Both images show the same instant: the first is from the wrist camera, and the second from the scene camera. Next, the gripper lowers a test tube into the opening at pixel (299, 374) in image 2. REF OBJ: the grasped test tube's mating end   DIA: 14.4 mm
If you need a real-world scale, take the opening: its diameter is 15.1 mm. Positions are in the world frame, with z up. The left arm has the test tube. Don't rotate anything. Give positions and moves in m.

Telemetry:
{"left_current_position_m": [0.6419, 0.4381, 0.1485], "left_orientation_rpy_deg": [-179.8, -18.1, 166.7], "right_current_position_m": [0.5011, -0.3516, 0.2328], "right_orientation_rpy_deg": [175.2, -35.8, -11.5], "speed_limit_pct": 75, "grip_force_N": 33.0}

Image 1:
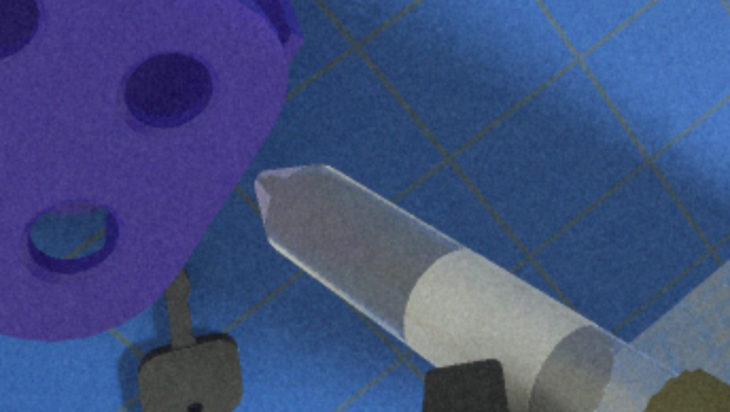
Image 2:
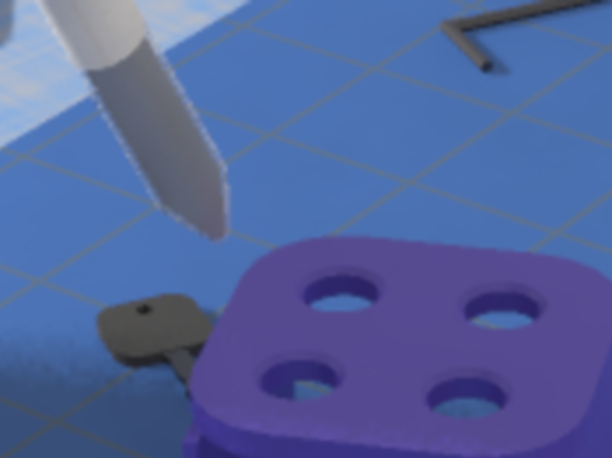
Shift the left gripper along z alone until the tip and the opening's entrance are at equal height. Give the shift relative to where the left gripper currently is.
[0.0000, 0.0000, -0.0309]
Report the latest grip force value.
33.0 N
